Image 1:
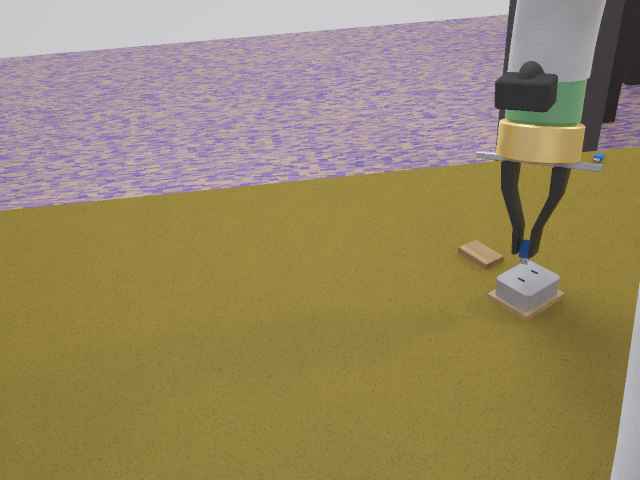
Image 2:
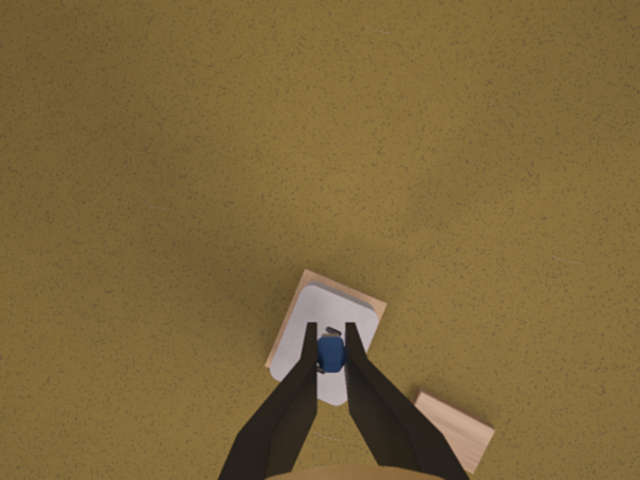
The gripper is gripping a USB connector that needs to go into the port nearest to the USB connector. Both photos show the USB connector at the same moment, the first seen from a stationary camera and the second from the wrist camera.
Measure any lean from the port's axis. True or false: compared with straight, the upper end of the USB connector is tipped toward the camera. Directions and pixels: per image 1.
False
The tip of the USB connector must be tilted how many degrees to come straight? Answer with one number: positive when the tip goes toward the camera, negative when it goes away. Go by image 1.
-16°
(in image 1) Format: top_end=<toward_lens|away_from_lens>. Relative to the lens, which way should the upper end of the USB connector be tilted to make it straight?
top_end=toward_lens
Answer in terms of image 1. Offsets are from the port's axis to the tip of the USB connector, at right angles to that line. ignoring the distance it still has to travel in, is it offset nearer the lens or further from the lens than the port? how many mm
nearer the lens, 3.8 mm
